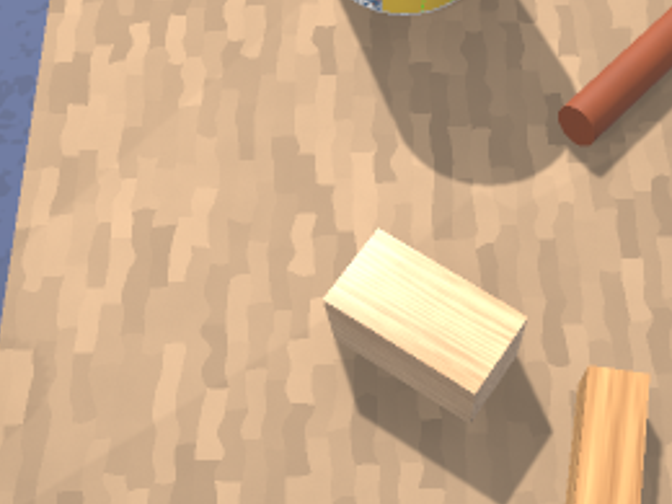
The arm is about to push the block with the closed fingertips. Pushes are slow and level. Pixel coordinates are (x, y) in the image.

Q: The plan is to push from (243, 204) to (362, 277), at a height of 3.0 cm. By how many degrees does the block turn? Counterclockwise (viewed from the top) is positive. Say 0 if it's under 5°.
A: 0
